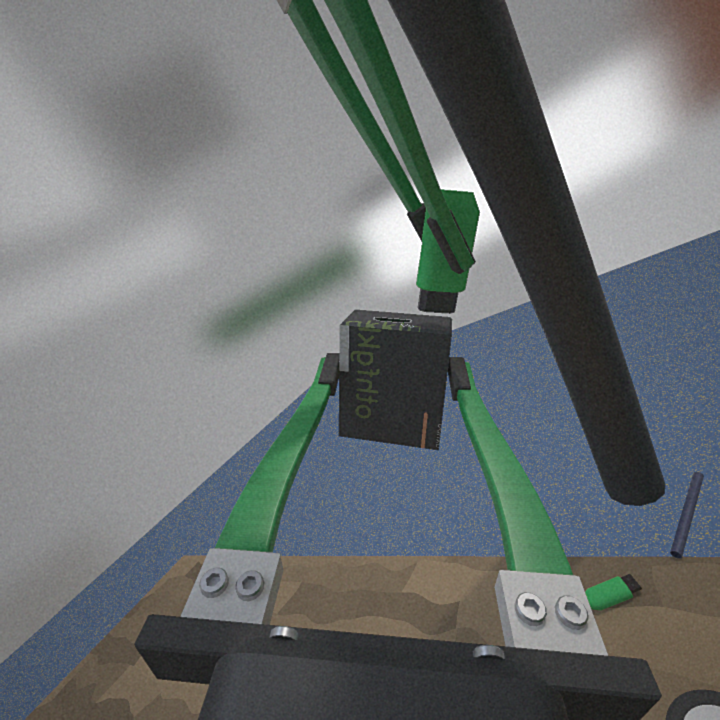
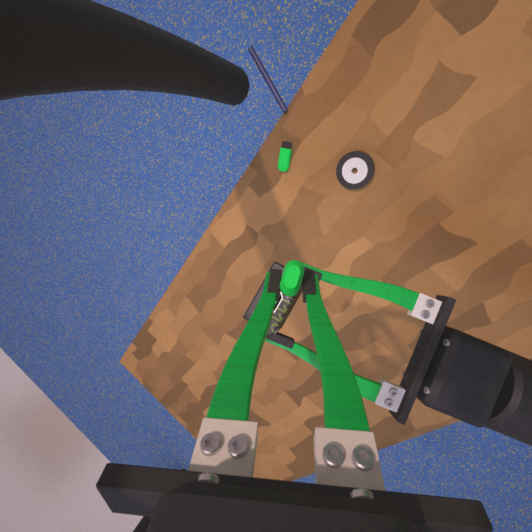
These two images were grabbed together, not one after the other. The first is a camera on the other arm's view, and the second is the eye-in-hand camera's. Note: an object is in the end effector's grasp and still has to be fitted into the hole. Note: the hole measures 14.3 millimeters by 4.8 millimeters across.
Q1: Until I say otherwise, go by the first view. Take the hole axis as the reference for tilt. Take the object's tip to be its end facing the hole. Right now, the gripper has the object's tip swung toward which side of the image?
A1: Left
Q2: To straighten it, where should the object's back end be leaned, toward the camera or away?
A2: It should be leaned away from the camera.
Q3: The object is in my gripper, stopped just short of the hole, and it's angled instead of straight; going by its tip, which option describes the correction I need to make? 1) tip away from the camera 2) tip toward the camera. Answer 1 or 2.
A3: 2
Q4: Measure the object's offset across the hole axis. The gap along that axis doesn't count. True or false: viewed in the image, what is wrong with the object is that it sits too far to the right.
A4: True
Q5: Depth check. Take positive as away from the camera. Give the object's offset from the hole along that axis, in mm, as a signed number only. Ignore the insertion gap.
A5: -4.8
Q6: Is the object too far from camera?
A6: No
